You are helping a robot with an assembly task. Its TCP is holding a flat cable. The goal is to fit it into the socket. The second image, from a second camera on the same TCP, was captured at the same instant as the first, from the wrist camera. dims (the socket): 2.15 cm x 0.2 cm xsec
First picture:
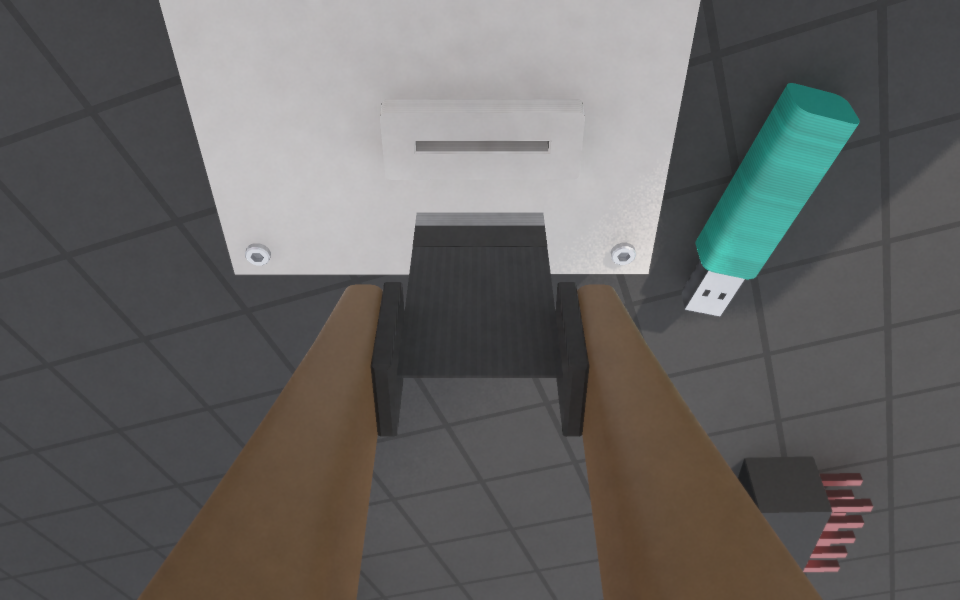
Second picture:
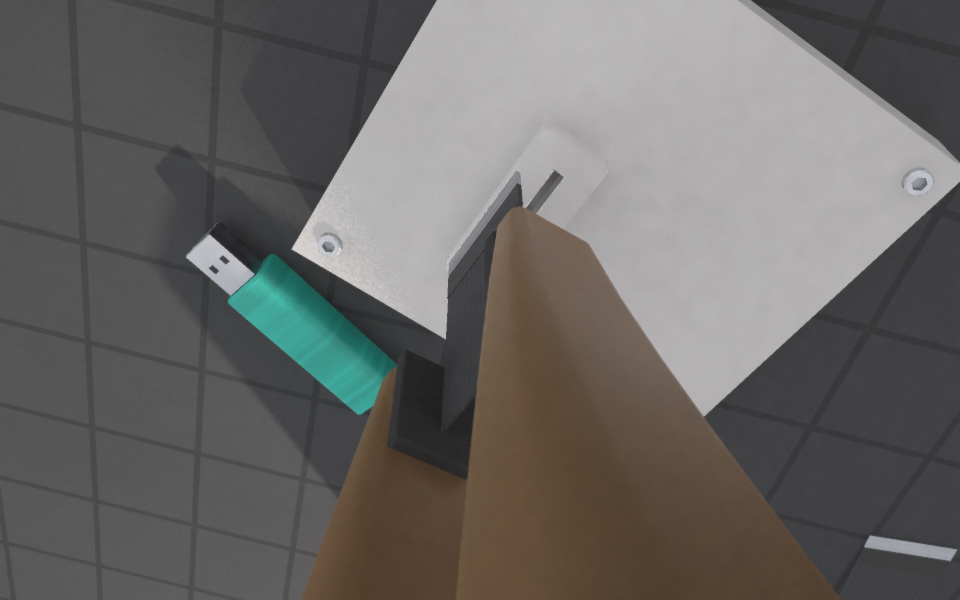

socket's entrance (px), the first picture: (482, 147)
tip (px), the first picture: (480, 214)
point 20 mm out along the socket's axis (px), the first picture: (483, 225)
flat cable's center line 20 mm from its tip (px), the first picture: (480, 286)
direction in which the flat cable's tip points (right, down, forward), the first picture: [0.00, -0.59, 0.81]
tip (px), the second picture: (483, 219)
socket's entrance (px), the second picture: (522, 222)
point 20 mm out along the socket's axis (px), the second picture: (513, 281)
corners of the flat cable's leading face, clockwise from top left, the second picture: (515, 171), (519, 173), (453, 264), (449, 262)
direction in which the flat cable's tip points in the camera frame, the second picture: [0.00, -0.59, 0.81]
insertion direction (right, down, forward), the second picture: [0.12, -0.53, 0.84]
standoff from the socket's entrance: 8.2 mm
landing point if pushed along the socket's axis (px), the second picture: (488, 198)
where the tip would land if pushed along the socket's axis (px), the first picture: (479, 183)
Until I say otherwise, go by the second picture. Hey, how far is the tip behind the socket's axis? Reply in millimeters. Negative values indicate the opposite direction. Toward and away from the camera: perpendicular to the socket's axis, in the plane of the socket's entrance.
-3.2
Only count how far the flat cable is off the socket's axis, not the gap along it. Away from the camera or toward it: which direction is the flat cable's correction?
Away from the camera.
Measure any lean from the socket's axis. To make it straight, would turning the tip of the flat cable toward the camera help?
No
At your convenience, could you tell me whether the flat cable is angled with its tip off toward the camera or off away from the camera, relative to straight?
Toward
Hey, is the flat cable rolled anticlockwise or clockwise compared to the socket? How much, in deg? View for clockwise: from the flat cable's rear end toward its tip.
0°
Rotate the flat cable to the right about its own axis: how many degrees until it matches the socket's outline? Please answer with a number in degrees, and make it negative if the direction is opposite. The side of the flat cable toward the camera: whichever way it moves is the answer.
0
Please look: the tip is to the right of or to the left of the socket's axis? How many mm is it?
6.5 mm left
